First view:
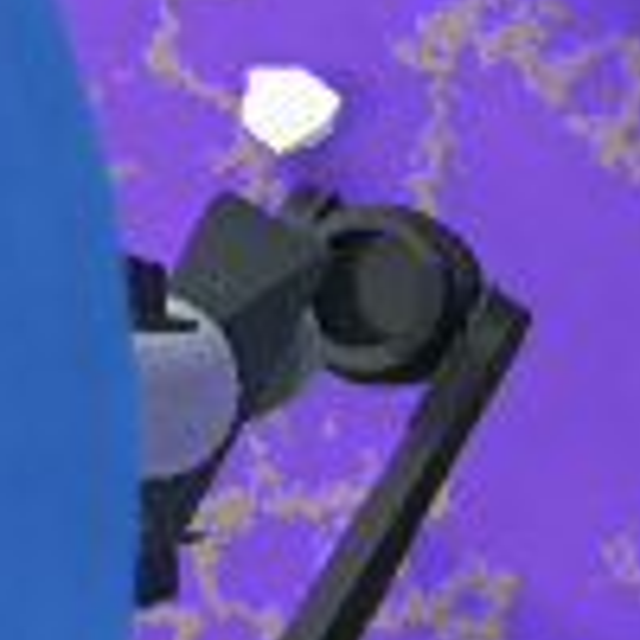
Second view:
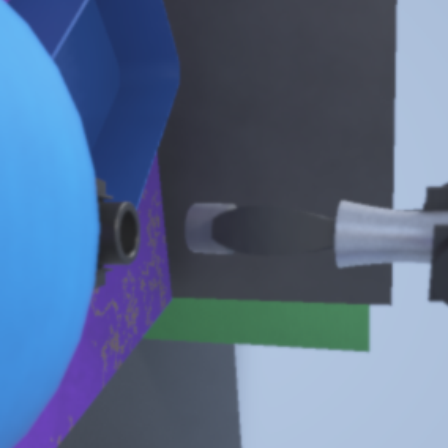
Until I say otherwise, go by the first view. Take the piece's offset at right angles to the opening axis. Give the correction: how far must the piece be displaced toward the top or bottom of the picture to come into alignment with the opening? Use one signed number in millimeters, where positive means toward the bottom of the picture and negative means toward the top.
-7.2 mm
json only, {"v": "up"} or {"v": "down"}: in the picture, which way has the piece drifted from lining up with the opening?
{"v": "down"}
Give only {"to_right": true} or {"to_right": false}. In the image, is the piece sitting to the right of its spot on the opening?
{"to_right": false}
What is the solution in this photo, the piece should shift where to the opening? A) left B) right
B
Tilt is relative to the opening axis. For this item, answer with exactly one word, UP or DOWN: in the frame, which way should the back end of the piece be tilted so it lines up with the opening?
UP
